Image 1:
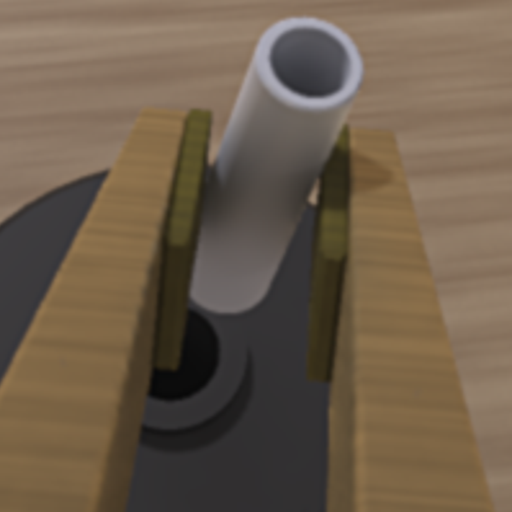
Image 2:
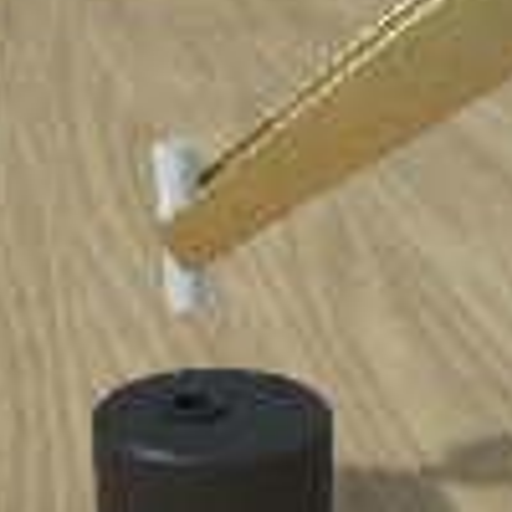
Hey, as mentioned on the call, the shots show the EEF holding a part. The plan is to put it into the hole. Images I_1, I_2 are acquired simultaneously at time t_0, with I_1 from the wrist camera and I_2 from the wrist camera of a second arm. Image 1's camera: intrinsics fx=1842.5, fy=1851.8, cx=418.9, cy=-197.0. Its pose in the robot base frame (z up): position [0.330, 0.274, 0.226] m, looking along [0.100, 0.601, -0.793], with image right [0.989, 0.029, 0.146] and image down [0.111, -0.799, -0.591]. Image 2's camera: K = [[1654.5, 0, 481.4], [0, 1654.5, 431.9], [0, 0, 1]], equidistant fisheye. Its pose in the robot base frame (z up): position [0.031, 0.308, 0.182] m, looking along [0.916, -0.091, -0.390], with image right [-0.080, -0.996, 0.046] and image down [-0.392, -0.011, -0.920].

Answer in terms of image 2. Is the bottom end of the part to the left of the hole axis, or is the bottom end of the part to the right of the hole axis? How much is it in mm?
0 mm
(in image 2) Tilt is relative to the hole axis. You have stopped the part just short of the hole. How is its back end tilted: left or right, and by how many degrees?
Left, 5°
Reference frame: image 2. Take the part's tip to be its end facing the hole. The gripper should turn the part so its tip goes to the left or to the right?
So the tip goes to the left.
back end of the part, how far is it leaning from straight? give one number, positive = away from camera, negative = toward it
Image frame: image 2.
+8°
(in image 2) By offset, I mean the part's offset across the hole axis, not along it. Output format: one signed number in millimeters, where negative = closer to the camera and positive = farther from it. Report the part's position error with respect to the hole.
4
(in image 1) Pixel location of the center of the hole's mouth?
(171, 352)
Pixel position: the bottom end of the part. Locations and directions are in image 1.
(224, 268)
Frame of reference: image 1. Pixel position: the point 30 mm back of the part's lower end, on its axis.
(305, 74)
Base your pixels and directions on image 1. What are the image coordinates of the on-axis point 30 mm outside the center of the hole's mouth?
(186, 215)
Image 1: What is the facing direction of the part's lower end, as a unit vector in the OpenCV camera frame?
[-0.27, 0.64, 0.72]
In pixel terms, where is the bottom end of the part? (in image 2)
(189, 306)
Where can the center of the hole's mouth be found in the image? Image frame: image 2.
(193, 401)
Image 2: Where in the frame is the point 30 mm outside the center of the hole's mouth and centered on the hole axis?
(190, 254)
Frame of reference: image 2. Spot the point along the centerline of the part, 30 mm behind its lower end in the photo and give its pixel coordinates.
(174, 152)
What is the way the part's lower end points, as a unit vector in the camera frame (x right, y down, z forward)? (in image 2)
[0.06, 0.96, 0.28]
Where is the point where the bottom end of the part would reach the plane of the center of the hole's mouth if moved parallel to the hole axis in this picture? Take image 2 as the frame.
(191, 394)
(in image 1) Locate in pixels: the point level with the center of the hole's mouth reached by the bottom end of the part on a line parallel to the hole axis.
(212, 347)
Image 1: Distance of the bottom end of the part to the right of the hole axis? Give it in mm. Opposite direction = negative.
4
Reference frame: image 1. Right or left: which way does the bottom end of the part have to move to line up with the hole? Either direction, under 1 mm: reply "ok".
Left
